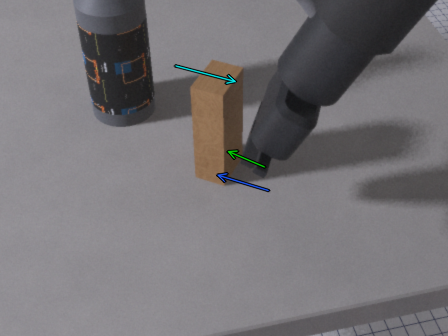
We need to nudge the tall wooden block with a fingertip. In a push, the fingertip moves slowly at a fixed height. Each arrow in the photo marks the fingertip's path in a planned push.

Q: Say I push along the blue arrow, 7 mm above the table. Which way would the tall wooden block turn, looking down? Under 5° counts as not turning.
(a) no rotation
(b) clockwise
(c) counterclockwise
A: b
